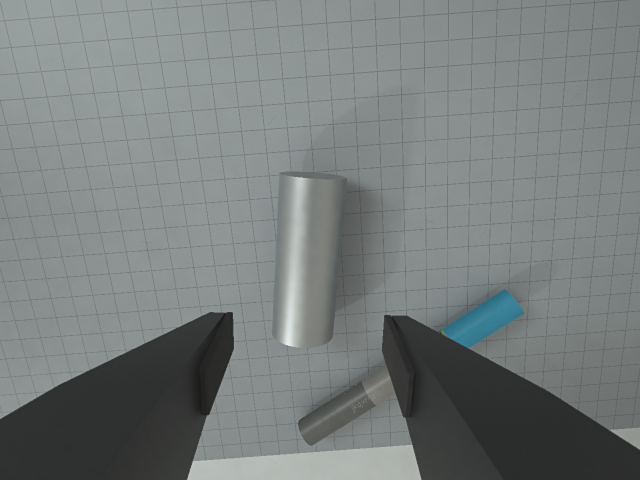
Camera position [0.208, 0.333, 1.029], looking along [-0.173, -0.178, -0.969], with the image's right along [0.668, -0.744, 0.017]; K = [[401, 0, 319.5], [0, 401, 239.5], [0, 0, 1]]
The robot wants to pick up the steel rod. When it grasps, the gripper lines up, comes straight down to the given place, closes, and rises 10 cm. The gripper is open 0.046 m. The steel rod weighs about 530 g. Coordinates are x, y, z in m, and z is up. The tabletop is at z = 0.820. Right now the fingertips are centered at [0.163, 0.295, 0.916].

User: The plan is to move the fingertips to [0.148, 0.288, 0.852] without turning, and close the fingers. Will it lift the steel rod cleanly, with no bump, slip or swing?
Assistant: No.

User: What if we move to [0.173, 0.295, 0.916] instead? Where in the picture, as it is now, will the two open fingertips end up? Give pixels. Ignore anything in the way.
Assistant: [254, 308] and [404, 311]

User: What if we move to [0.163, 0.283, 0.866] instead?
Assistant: [278, 294] and [383, 296]

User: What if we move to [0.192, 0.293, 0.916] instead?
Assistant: [298, 268] and [452, 271]

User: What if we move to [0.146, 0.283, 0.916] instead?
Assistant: [230, 390] and [373, 391]
